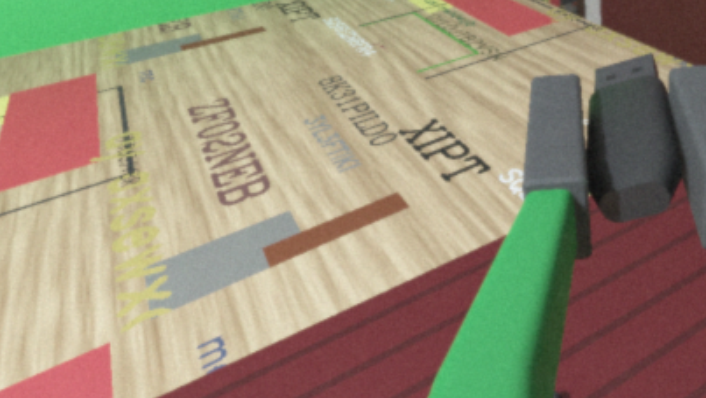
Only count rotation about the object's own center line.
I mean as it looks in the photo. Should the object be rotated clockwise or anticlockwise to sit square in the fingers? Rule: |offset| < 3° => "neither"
clockwise

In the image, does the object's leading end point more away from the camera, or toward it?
away

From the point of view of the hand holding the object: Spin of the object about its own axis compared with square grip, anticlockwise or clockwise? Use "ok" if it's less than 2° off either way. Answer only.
anticlockwise
